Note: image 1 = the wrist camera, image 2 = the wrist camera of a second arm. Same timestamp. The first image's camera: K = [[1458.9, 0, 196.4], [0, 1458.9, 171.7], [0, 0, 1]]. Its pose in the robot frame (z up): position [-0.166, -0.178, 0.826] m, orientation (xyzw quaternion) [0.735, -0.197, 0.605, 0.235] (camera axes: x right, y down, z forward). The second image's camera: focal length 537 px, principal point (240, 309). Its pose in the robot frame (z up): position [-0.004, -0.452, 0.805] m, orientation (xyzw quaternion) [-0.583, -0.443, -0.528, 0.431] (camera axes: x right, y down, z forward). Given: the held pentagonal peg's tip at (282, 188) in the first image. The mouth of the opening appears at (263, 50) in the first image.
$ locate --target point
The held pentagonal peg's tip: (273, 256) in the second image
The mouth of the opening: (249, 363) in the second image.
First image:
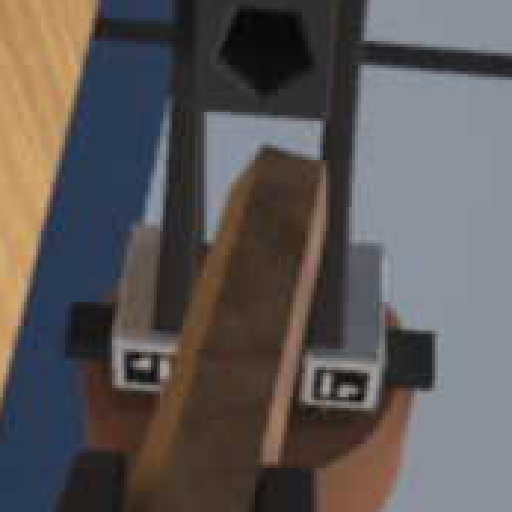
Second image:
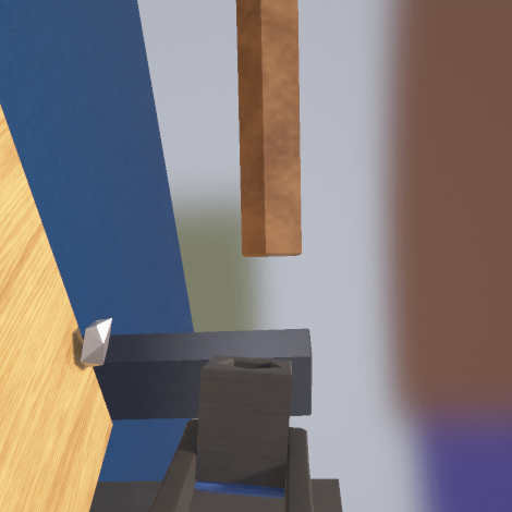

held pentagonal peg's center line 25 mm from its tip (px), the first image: (261, 268)
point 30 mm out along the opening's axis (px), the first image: (253, 117)
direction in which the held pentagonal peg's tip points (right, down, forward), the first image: [0.17, -0.44, 0.88]
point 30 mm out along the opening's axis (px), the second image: (255, 258)
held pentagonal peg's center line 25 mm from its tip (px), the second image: (271, 158)
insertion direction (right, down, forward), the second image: [-0.06, 1.00, 0.05]
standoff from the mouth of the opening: 30 mm
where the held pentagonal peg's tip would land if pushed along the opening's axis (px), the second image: (266, 371)
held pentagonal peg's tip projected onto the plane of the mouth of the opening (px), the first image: (289, 114)

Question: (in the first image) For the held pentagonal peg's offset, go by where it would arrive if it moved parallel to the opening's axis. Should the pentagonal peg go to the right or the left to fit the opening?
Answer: It should go to the left.

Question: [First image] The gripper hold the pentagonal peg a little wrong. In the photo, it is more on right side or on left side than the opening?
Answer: Right side

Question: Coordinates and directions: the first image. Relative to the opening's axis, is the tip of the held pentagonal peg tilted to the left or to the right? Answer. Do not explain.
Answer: right

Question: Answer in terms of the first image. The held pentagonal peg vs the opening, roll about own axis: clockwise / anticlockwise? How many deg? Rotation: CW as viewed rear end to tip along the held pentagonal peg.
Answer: 12 deg clockwise

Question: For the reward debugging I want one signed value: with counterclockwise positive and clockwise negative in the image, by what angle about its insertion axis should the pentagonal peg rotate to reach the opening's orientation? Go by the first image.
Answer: 12°

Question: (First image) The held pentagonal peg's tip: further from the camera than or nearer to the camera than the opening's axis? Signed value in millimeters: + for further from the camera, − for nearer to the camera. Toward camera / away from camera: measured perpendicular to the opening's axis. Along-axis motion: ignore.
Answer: 11

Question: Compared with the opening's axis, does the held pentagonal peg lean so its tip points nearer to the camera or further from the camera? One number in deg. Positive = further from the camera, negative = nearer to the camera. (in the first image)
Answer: -2

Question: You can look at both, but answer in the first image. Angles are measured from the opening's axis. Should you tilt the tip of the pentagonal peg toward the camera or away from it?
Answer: away
